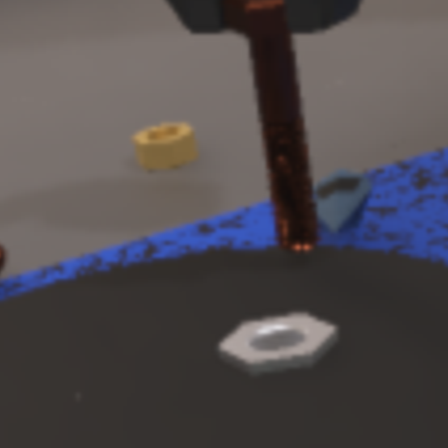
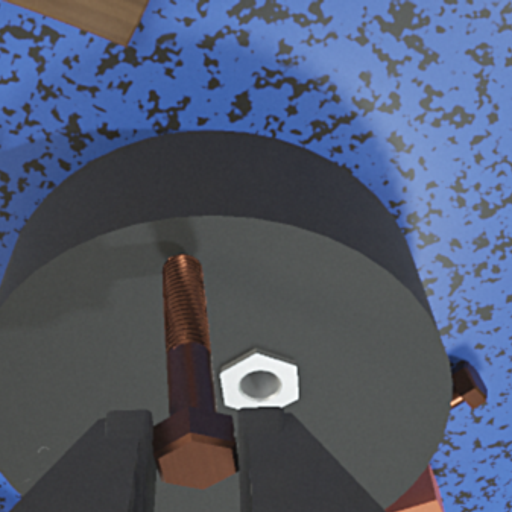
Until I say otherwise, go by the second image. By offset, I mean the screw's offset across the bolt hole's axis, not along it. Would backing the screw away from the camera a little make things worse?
No

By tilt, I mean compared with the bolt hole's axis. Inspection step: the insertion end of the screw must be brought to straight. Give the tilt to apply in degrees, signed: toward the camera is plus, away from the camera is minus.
-4°

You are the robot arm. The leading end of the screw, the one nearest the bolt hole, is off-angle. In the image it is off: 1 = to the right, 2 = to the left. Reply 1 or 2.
2

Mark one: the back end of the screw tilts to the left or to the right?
right

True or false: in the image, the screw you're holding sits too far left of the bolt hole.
True

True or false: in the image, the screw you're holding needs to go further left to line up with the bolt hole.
False
